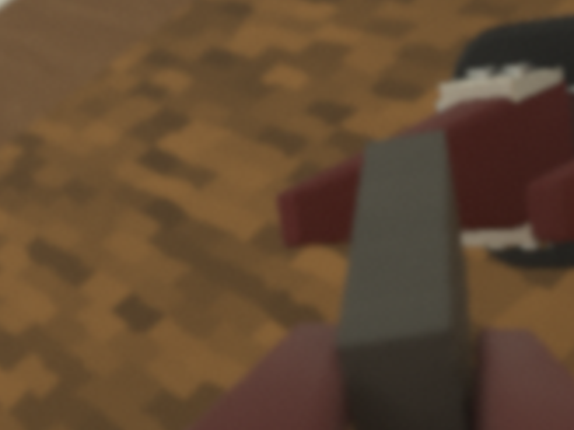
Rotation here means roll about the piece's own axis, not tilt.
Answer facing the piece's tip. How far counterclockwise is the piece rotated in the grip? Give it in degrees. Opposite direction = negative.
-11
